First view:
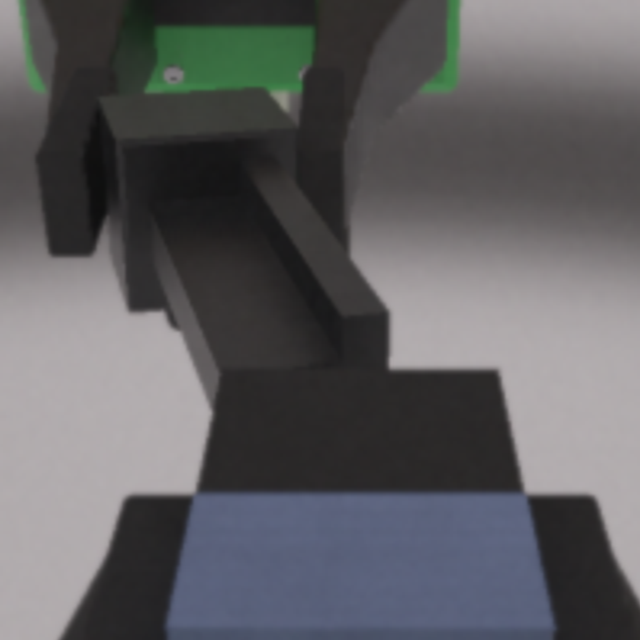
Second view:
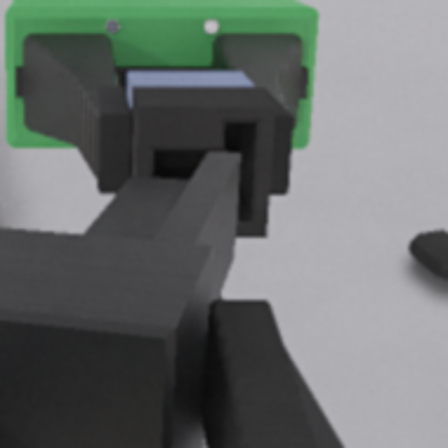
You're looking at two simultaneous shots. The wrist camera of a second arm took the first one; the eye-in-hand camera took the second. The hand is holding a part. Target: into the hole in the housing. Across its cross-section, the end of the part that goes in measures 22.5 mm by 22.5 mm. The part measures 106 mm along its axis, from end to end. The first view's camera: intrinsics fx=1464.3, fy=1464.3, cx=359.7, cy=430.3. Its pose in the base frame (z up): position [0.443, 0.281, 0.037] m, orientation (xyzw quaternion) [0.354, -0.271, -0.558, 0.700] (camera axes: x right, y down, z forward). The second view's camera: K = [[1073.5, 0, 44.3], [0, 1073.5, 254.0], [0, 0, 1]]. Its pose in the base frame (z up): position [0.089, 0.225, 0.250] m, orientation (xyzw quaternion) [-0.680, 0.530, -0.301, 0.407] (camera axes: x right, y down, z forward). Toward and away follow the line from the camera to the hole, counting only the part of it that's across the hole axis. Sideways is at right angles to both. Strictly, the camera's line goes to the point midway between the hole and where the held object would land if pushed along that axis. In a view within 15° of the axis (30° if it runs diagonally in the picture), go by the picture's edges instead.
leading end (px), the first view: (306, 399)
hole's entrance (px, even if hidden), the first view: (360, 489)
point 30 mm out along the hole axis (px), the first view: (360, 383)
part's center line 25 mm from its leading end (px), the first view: (268, 328)
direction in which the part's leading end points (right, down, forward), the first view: [0.25, 0.44, -0.86]
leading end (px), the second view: (183, 202)
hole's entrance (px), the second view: (203, 173)
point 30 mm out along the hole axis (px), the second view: (220, 208)
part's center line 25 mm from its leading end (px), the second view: (161, 238)
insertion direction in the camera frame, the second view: [0.03, -0.31, 0.95]
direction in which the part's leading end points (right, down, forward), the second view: [0.28, -0.31, 0.91]
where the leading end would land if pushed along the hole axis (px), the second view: (173, 174)
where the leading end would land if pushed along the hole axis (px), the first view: (299, 486)

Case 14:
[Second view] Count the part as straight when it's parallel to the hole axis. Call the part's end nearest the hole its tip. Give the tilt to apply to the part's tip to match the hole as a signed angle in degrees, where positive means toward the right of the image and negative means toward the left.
-14°

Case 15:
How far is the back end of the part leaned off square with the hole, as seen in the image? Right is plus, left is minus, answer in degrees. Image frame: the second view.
-14°

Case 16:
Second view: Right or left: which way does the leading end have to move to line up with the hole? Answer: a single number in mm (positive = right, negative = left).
6.6
